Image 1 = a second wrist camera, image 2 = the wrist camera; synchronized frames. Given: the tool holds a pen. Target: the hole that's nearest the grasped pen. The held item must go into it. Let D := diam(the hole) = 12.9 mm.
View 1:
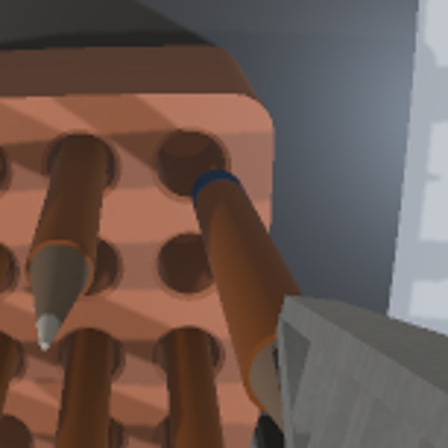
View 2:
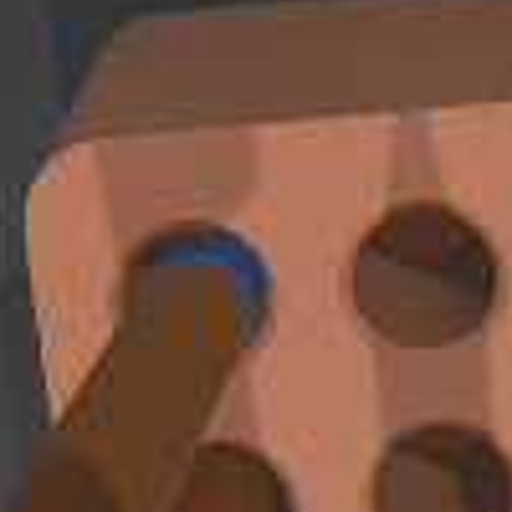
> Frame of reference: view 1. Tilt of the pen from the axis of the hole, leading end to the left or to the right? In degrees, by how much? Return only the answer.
left, 2°
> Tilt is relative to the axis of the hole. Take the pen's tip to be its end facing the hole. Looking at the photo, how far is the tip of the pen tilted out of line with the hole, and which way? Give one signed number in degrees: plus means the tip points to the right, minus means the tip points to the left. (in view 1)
-2°
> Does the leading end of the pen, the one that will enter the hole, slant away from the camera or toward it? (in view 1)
away
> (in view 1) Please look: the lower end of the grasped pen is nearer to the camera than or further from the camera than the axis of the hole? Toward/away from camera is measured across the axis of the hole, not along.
further
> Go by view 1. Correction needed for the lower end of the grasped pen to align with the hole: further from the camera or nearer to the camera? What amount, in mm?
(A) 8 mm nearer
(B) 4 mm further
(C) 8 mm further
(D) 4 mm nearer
D
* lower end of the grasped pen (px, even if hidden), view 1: (216, 193)
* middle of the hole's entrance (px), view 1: (190, 166)
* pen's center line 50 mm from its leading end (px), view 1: (255, 285)
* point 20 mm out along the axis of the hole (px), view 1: (197, 201)
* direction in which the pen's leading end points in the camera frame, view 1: [-0.02, -0.43, 0.90]
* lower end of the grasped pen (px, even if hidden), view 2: (214, 279)
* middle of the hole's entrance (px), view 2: (193, 302)
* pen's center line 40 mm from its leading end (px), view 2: (121, 448)
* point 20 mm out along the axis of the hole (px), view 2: (175, 378)
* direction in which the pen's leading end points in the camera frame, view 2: [0.10, -0.34, 0.94]
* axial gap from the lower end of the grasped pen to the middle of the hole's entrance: 8 mm
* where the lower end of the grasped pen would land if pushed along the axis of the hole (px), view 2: (219, 253)
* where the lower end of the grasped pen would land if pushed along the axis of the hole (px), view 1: (213, 180)
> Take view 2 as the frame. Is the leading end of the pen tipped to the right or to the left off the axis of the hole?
right
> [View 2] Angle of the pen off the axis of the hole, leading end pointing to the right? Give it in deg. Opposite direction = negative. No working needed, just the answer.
5
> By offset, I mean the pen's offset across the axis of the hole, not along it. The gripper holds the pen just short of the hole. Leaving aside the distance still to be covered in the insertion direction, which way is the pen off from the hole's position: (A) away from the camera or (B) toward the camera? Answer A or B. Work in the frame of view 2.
B
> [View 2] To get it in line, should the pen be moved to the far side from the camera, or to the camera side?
To the far side from the camera, 5 mm.
